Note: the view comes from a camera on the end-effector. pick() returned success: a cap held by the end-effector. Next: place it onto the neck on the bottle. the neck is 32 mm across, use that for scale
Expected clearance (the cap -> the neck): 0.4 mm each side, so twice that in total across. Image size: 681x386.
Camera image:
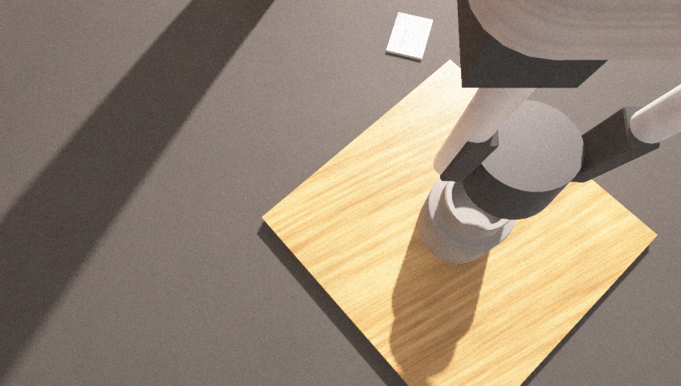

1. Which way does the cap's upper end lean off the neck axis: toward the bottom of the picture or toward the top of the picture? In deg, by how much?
up, 5°
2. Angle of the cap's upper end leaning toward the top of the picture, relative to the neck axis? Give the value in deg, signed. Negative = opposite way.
+5
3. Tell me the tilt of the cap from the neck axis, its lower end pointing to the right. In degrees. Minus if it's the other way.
+2
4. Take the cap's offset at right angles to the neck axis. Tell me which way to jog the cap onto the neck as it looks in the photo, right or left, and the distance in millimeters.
Left, 3.2 millimeters
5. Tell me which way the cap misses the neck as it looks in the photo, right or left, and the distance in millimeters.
Right, 3.2 millimeters
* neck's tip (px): (481, 196)
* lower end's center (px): (507, 177)
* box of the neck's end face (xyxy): [446, 165, 516, 229]
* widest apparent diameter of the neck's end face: 71 px
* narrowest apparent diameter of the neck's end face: 63 px
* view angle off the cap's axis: 31°
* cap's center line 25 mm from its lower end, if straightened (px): (532, 150)
